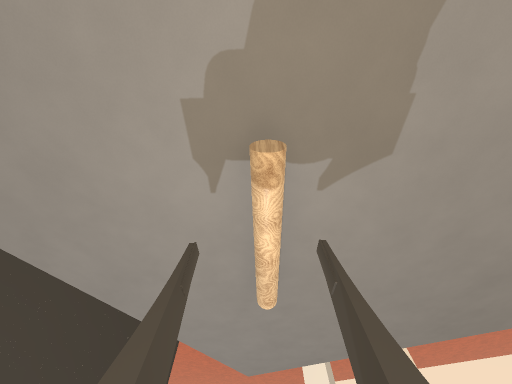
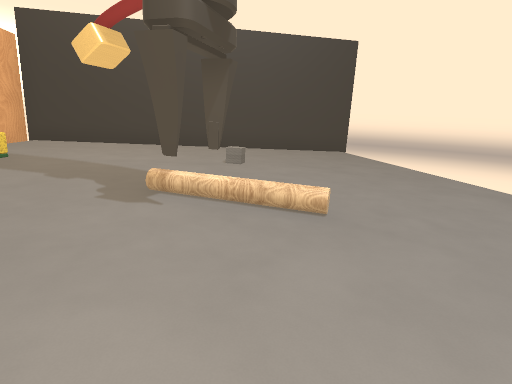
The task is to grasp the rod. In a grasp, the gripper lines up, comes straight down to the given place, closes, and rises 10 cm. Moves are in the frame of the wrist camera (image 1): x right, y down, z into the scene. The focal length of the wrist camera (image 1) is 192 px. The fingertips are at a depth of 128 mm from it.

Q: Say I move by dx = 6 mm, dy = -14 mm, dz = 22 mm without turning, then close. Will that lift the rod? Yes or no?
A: No

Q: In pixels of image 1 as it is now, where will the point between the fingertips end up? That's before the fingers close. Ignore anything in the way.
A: (265, 220)

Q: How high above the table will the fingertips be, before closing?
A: 21 mm
